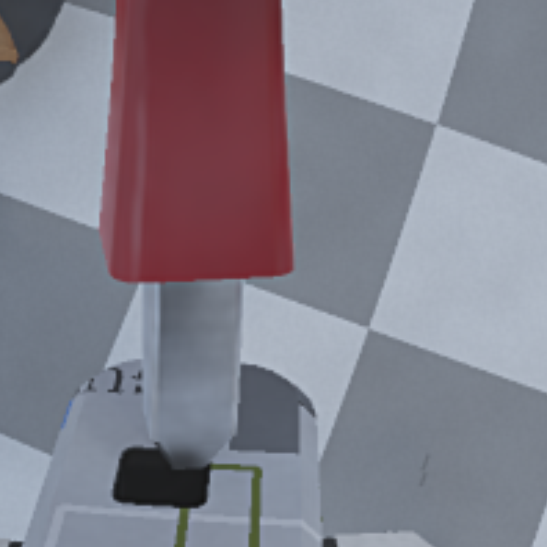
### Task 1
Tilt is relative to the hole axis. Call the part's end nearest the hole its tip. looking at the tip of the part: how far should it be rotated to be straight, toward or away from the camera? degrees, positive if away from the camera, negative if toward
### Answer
+4°
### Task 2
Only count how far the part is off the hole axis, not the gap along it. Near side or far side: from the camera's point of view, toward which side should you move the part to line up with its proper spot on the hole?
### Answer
Near side
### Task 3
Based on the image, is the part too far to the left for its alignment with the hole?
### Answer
No
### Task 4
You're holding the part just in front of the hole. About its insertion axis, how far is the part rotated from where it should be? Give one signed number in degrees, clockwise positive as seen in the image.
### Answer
-14°
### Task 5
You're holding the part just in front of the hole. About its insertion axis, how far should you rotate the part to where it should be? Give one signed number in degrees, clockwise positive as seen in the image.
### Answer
+14°
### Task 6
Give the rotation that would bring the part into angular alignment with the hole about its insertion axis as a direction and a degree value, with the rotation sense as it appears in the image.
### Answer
clockwise 14 deg
